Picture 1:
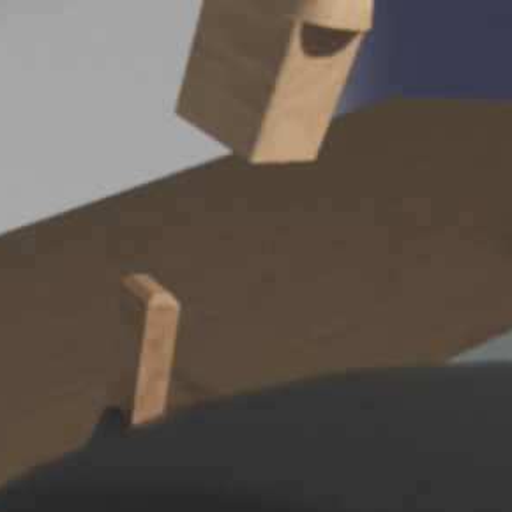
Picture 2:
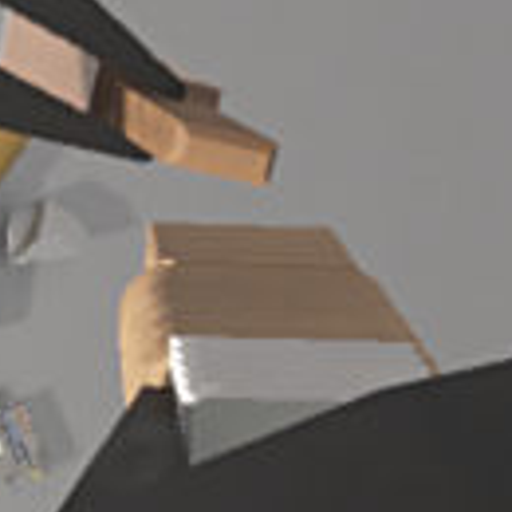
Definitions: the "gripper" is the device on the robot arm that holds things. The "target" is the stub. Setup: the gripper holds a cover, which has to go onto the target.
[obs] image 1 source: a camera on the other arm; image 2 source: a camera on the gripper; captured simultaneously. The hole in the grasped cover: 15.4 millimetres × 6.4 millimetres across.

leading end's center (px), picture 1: (241, 136)
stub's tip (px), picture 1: (150, 283)
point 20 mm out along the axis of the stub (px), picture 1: (164, 174)
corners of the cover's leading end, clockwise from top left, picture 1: (171, 112), (233, 112), (316, 161), (250, 164)
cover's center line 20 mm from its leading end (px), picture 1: (282, 6)
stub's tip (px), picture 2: (226, 156)
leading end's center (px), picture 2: (238, 280)
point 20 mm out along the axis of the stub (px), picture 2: (274, 185)
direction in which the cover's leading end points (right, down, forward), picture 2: [-0.04, -0.32, 0.95]
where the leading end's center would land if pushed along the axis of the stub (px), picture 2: (177, 230)
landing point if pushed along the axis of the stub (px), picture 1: (214, 289)
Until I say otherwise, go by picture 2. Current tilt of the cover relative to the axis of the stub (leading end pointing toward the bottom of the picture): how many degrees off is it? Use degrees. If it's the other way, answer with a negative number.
+1
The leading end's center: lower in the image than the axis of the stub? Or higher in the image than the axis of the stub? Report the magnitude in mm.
lower, 10 mm
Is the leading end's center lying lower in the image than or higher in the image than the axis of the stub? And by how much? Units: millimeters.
lower, 10 mm
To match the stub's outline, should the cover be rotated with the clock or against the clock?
with
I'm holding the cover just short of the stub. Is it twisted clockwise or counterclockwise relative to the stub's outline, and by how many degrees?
Counterclockwise, 13 degrees.
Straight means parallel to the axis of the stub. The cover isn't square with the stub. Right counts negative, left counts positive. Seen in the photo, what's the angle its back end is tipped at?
13°
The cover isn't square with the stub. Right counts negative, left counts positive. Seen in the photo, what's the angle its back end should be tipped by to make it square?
-13°
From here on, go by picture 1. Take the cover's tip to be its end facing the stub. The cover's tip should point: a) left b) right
b
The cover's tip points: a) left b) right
a
